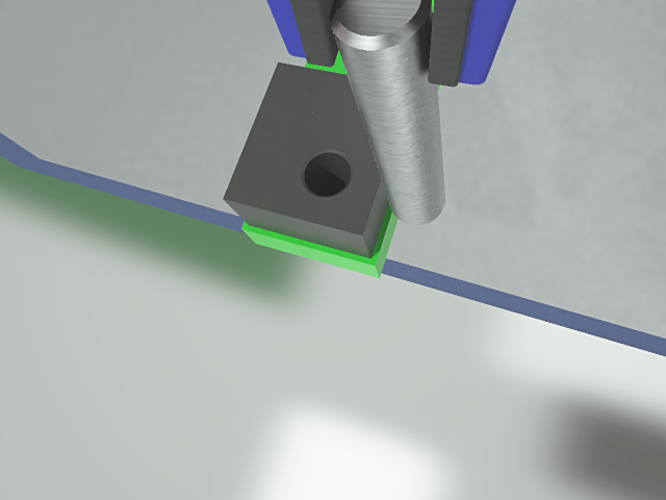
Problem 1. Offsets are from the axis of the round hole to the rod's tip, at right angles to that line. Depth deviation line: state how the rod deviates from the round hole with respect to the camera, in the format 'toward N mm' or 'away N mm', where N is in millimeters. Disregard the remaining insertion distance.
toward 28.7 mm
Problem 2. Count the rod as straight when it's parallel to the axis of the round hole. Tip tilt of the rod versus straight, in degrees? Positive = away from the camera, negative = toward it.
-1.8°
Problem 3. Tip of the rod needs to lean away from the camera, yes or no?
Yes
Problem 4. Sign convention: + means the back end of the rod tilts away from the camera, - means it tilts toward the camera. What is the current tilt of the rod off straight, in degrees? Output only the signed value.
+1.8
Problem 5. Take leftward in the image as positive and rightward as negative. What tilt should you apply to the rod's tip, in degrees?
3.0°
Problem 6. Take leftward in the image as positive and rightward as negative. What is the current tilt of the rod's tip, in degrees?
-3.0°
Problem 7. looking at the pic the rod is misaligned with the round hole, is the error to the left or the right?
to the right
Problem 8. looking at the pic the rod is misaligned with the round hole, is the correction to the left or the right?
to the left
